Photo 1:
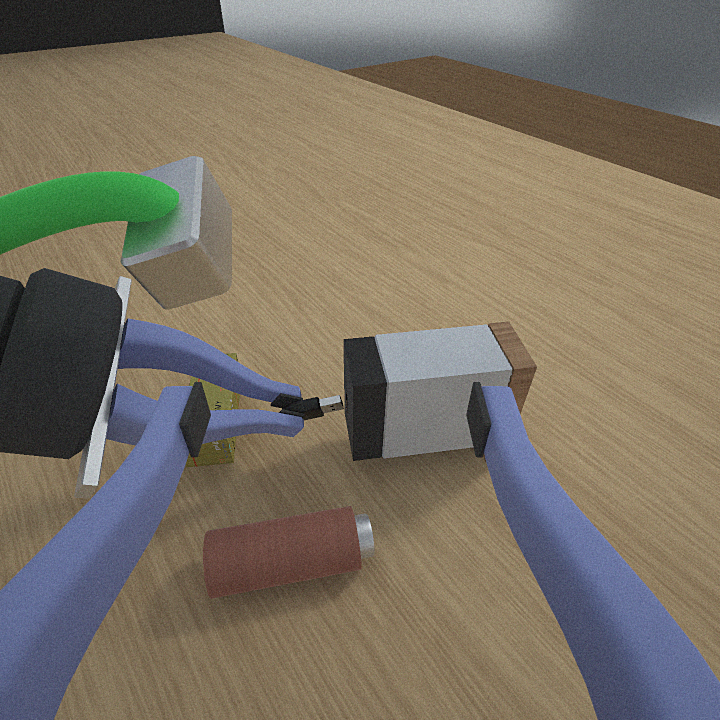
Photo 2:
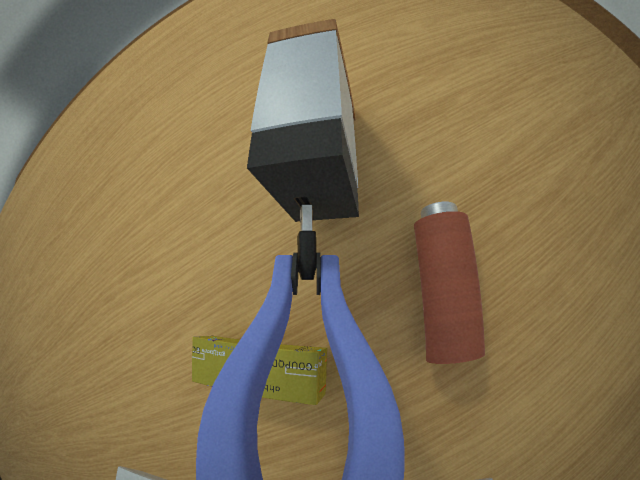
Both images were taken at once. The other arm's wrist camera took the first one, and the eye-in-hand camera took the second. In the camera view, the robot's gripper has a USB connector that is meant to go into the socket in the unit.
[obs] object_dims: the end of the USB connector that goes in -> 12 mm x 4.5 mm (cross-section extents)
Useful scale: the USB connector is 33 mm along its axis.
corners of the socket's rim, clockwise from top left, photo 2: (294, 198), (305, 197), (312, 207), (302, 208)
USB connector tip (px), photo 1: (341, 402)
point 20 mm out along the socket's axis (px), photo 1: (311, 405)
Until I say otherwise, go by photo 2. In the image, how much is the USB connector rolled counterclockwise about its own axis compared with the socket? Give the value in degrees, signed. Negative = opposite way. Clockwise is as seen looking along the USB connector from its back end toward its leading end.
-20.8
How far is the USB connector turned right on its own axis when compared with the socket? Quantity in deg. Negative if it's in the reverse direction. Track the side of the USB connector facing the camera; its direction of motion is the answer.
20.8
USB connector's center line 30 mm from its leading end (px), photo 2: (306, 273)
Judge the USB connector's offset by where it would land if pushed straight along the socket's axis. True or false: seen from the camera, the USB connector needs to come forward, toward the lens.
False
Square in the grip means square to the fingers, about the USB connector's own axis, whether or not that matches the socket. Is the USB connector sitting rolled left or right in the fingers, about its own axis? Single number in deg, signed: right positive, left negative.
8.2
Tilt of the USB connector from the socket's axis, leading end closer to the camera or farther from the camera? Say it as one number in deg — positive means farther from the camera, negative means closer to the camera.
-9.6
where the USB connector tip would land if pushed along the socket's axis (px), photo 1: (347, 401)
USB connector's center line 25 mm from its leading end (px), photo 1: (298, 411)
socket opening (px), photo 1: (346, 401)
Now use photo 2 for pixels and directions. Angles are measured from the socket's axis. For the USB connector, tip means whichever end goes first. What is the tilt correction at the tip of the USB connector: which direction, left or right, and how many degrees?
Right, 1.8°
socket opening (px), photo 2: (303, 203)
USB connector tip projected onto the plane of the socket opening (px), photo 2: (306, 201)
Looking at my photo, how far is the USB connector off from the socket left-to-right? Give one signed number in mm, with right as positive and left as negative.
+1 mm
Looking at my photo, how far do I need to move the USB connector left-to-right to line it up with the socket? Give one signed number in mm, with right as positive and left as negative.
-1 mm
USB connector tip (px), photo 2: (305, 207)
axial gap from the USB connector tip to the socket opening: 3 mm
